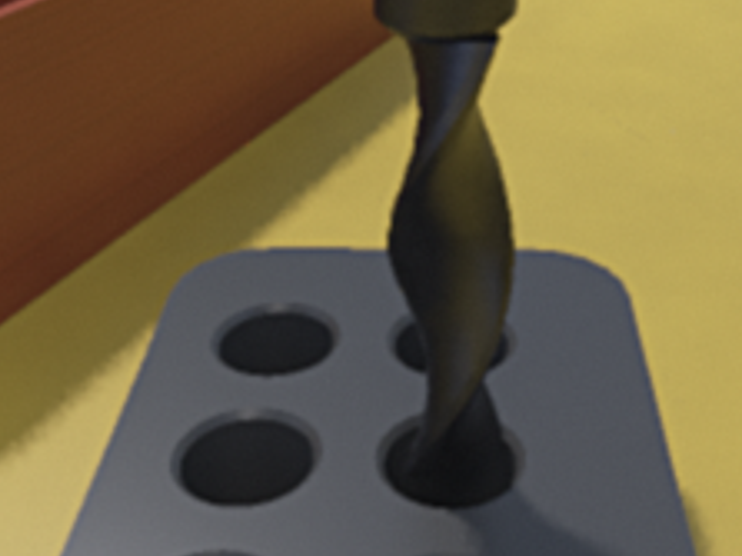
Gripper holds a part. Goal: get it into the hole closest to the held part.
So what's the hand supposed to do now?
Tilt the part's top 2° away from the viewer, pivoting on its leading end. Then slide it straight in.
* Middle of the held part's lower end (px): (454, 449)
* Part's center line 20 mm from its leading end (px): (451, 281)
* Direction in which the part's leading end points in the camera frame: [0.02, 0.88, 0.47]
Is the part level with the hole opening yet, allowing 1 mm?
Yes
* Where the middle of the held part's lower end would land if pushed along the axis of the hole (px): (454, 452)
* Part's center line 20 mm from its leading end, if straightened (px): (456, 277)
